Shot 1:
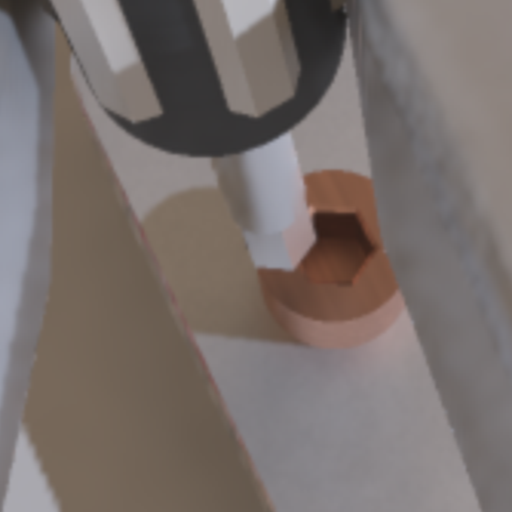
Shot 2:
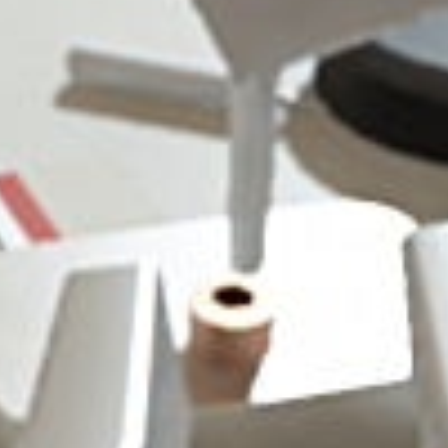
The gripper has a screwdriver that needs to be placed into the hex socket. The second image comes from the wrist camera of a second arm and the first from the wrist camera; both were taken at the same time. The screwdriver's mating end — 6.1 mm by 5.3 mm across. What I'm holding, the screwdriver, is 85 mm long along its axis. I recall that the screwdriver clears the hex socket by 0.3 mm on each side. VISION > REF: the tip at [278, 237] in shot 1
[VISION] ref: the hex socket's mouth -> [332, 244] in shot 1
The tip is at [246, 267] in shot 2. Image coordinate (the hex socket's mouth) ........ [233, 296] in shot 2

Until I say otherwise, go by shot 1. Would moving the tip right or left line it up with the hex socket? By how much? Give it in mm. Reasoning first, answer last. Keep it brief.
Tip at [278, 237], hex socket at [332, 244]
Gap along the axis ≈ 8.3 mm
Pushed straight in, it lands at [283, 268]
Its miss has a component of 51.8 px left
Scale that way ≈ 11.99 px/mm
Offset = 51.8 / 11.99 = 4.3 mm
Final answer: right, 4.3 mm
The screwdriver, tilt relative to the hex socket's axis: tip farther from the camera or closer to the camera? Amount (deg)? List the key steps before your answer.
If it were straight, the screwdriver would be seen about 18° from end-on
It's seen about 19° from end-on
Its rear end leans 19 - 18 = 1° farther from the camera, so its tip points closer to the camera
Final answer: closer, 1°
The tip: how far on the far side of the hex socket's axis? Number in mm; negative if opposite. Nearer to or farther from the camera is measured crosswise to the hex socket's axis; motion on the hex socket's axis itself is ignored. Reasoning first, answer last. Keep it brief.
Shot 1: tip at [278, 237], hex socket at [332, 244]
Shot 2: tip at [246, 267], hex socket at [233, 296]
Let g be the gap along the axis, d the offset away from shot 1's camera, and s the offset to the right in shot 1
s ≈ -4.3 mm
In shot 1 it looks 0.9 mm out along the axis: 0.3 g + 0.95 d + 0.04 s = 0.9
In shot 2 it looks 4.1 mm out along the axis: 0.8 g + 0.6 s = 4.1
Solving: g = 8.4 mm, d = -1.5 mm
Final answer: -1.5
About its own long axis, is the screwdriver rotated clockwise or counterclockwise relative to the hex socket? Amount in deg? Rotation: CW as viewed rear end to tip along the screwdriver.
clockwise, 3°
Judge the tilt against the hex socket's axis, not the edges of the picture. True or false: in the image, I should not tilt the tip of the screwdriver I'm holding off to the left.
False
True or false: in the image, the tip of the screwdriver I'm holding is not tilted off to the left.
True
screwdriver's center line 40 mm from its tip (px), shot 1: [214, 39]
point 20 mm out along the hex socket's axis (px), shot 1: [325, 163]
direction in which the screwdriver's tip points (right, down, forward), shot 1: [0.15, 0.43, 0.89]
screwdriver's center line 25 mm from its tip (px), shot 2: [254, 114]
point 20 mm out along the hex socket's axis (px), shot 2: [240, 178]
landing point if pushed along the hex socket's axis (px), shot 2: [243, 315]
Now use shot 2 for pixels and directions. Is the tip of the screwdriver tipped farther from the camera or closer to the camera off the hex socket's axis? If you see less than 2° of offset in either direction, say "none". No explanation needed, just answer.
farther
